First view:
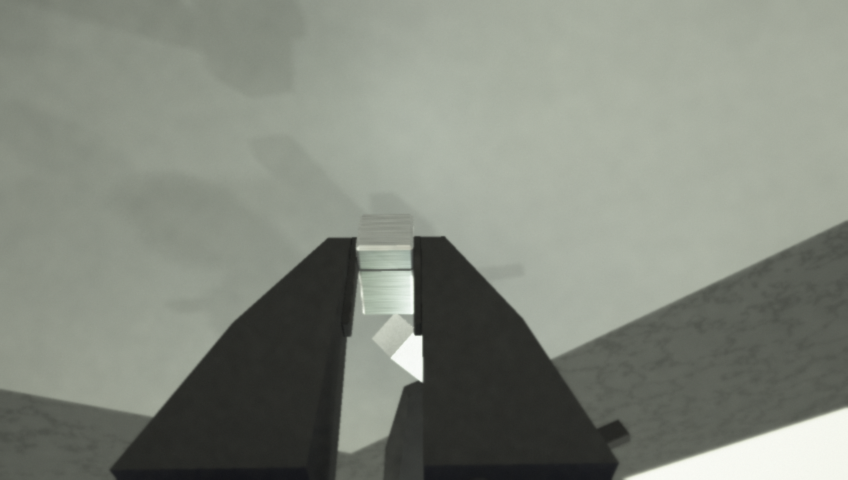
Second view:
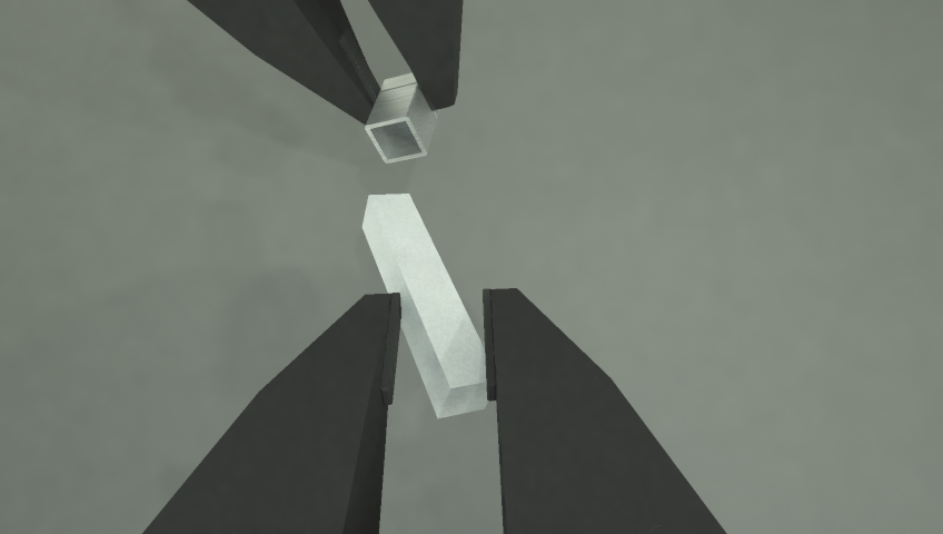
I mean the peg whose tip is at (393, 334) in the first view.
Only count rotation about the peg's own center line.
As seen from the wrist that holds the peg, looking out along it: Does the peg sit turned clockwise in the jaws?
yes
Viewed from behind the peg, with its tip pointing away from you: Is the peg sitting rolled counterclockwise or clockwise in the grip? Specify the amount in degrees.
clockwise, 19 deg
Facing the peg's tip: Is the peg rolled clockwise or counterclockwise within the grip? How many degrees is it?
counterclockwise, 19 deg
